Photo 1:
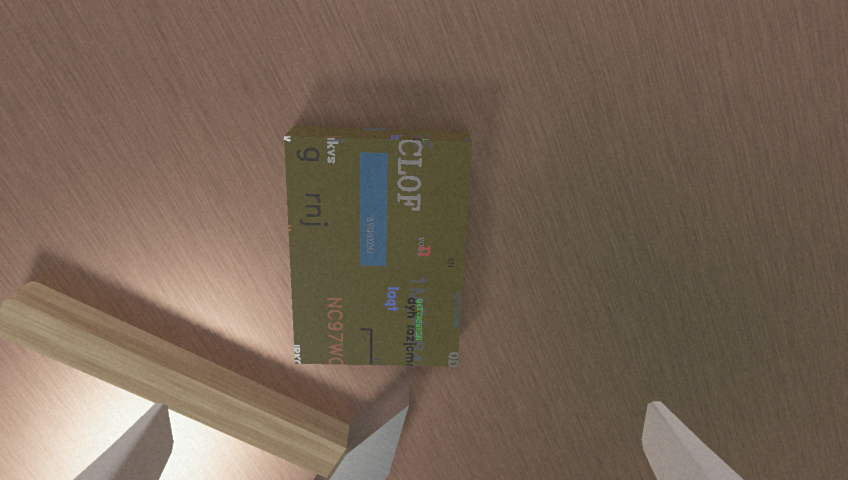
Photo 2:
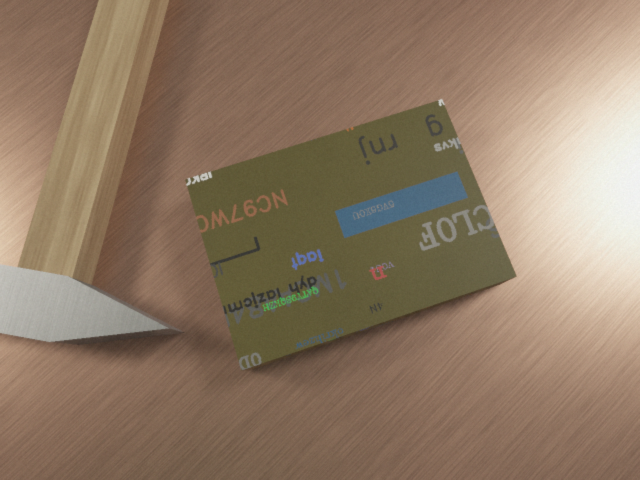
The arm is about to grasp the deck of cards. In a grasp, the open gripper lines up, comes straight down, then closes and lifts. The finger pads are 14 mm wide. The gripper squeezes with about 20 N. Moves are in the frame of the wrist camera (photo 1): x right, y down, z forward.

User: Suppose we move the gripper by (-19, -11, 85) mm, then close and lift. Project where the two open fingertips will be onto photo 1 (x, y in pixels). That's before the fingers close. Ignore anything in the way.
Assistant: (215, 326) and (512, 326)

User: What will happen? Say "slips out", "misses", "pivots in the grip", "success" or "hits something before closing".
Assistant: misses

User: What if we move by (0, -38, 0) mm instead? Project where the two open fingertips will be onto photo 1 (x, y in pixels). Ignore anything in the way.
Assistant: (171, 258) and (644, 259)

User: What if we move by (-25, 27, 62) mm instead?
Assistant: (173, 450) and (503, 448)

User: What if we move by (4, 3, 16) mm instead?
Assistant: (213, 416) and (639, 414)
